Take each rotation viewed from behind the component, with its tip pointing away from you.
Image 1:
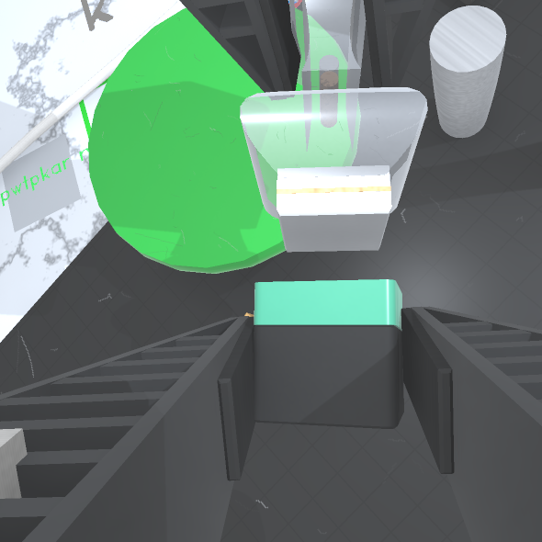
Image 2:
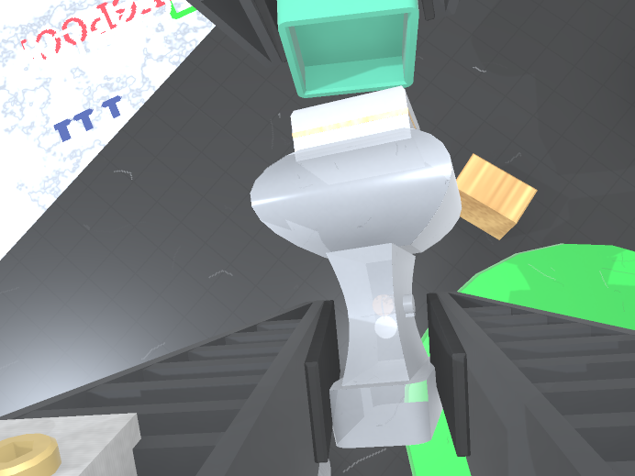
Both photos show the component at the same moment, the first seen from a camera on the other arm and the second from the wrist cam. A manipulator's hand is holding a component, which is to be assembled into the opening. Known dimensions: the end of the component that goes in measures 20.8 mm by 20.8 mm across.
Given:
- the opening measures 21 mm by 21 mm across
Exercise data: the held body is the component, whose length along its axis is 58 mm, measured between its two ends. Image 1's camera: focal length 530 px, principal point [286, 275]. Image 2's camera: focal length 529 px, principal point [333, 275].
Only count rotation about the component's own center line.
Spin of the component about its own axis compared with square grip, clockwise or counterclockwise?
counterclockwise

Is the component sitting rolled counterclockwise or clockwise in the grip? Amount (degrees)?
counterclockwise, 11°
